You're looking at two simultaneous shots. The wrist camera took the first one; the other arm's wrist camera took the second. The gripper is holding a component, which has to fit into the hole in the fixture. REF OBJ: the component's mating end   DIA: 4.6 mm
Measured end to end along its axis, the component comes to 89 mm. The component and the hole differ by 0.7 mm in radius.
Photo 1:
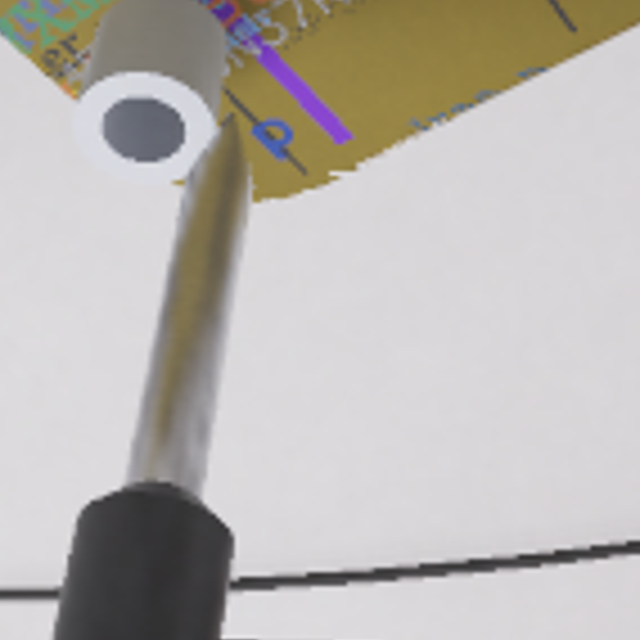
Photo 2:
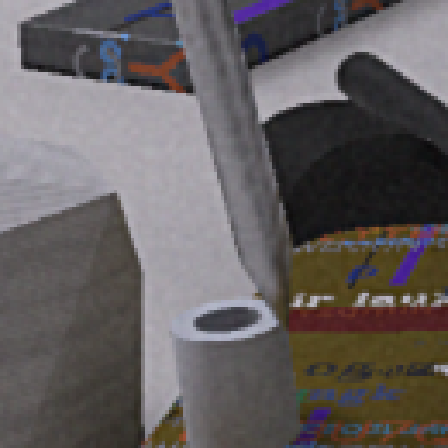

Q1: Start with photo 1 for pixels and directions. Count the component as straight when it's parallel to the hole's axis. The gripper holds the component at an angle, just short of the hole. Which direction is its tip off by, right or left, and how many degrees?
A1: Right, 1.7 degrees
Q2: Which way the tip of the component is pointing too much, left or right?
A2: It points too much to the right.
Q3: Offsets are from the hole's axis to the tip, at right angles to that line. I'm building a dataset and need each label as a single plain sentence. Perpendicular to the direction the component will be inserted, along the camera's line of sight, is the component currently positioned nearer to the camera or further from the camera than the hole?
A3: It is positioned nearer to the camera.
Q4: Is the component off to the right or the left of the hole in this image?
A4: The right
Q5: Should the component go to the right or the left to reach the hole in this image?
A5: The left
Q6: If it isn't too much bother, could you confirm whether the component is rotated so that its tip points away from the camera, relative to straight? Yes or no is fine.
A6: No
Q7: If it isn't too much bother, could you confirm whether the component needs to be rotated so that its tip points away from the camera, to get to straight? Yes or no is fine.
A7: Yes
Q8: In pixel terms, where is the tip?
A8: [232, 115]
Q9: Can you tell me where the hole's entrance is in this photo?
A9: [143, 130]
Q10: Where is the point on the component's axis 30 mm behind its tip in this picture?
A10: [166, 475]
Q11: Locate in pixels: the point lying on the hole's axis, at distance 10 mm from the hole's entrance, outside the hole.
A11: [124, 221]
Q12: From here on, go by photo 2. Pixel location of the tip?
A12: [285, 328]
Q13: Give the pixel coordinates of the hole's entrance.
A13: [227, 319]
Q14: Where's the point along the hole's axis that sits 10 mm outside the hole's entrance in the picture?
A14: [212, 211]
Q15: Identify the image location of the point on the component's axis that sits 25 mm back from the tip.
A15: [213, 51]
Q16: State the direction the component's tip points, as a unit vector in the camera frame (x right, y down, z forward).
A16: [0.27, 0.92, 0.29]
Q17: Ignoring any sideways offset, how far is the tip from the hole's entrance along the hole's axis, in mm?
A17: 0 mm
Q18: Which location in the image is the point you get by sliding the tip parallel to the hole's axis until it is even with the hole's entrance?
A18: [285, 330]
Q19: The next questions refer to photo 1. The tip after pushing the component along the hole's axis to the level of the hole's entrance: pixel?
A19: [232, 114]
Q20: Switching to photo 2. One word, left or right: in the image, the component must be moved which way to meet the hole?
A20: left
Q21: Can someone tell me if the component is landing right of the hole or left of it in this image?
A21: It's landing right of it.
